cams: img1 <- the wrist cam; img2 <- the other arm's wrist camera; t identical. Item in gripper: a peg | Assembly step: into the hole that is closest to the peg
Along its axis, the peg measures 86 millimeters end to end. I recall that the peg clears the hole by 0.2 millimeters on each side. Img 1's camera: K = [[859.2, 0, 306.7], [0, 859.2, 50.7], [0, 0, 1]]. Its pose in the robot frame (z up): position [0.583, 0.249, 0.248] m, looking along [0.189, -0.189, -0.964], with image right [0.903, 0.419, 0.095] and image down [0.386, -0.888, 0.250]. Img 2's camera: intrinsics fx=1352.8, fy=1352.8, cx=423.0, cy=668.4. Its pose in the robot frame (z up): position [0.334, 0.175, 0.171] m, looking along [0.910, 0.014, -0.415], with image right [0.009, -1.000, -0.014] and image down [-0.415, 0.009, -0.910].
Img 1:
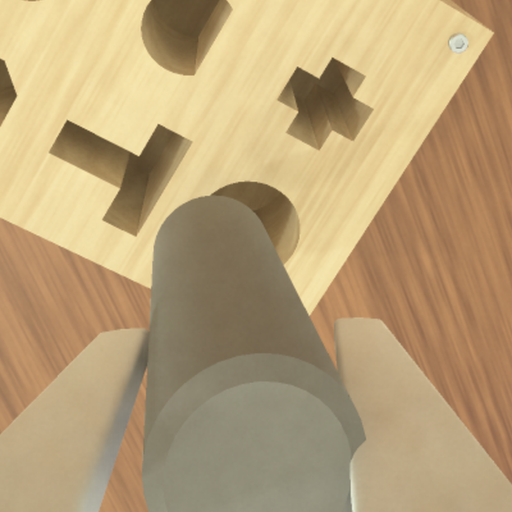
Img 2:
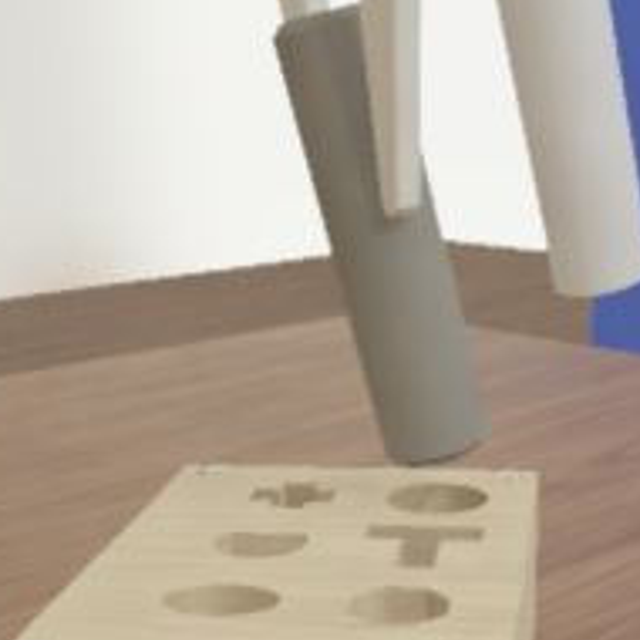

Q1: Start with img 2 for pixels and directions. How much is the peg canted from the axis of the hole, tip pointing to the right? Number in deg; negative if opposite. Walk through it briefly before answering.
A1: Tip at (439, 450)
50 mm back along its center line: (377, 210)
If it were straight, that would be at (437, 201)
The difference has a component of 59.8 px to the left
At about 5.12 px/mm, that's 59.8 / 5.12 = 11.7 mm
Its rear end leans asin(11.7 / 50) = 14° that way, so its tip points to the right
=> 14

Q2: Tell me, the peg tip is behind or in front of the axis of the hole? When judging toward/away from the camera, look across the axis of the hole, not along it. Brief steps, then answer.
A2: Img 2: tip at (439, 450), hole at (437, 498)
Img 1: tip at (211, 250), hole at (246, 231)
Let g be the gap along the axis, d the offset away from img 2's camera, and s the offset to the right in img 2
s ≈ 0.7 mm
In img 2 it looks 9.9 mm out along the axis: 0.95 g + 0.3 d = 9.9
In img 1 it looks -7.1 mm across the axis (right is positive): 0.89 d - 0.45 s = -7.1
Solving: g = 12.8 mm, d = -7.6 mm
=> In front

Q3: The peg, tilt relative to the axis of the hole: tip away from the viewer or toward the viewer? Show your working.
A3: If it were straight, the peg would be seen about 75° from end-on
It's seen about 73° from end-on
Its rear end leans 75 - 73 = 2° toward the viewer, so its tip points away from the viewer
=> Away
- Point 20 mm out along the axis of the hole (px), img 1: (249, 279)
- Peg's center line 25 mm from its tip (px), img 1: (219, 288)
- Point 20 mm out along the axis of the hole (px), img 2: (436, 408)
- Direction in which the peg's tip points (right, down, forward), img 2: [0.25, 0.87, 0.43]
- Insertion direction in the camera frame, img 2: [0.01, 0.91, 0.41]
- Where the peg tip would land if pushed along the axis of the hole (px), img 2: (440, 508)
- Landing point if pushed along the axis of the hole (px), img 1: (212, 221)

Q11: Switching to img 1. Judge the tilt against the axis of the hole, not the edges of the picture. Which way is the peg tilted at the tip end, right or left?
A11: Left

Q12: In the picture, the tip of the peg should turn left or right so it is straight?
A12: right
